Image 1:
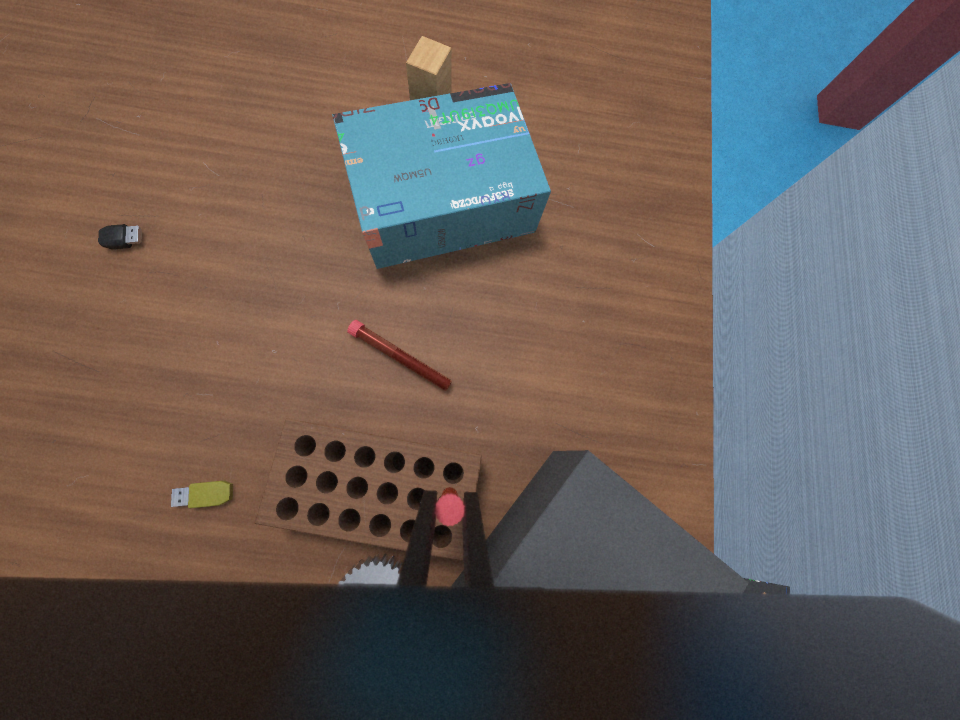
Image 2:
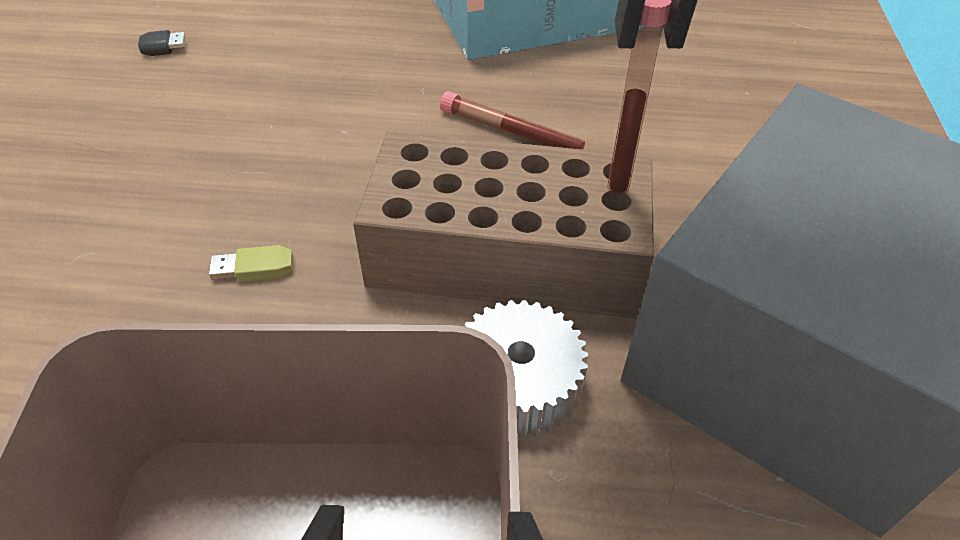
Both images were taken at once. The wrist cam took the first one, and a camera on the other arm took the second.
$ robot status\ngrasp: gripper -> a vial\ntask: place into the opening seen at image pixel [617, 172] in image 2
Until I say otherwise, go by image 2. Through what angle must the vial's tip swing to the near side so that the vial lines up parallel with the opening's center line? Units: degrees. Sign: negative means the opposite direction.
-2
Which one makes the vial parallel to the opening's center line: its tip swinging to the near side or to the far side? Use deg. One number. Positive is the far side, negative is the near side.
2
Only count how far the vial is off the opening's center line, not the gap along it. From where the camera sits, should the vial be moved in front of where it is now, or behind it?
behind
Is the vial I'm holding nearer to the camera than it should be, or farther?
It's nearer than it should be.
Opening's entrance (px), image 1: [453, 473]
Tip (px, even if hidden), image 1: [449, 495]
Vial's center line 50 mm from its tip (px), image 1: [449, 502]
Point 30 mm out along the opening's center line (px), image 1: [453, 475]
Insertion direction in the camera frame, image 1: [-0.07, 0.23, 0.97]
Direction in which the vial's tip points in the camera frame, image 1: [-0.07, 0.26, 0.96]
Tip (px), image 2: [618, 188]
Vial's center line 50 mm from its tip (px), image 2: [636, 92]
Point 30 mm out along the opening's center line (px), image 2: [627, 119]
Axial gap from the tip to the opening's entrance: 2.1 mm
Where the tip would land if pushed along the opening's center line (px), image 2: [617, 192]
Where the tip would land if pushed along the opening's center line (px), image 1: [449, 494]
